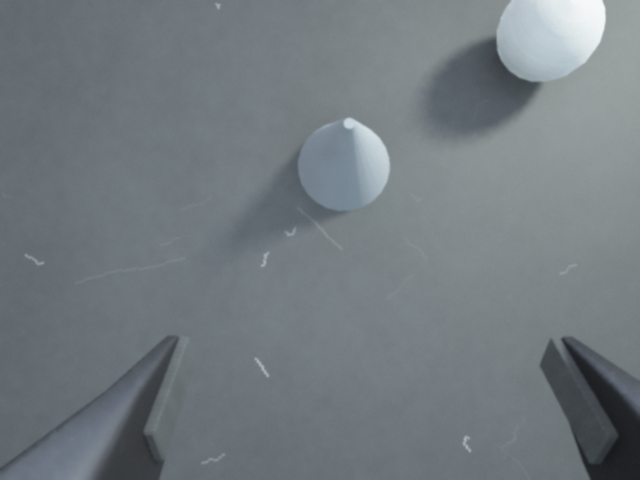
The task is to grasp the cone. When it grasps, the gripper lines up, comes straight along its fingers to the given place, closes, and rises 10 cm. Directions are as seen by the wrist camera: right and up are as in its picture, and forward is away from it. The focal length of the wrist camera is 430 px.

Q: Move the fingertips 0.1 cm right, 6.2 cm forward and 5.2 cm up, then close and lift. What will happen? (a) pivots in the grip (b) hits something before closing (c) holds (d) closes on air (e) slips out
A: d
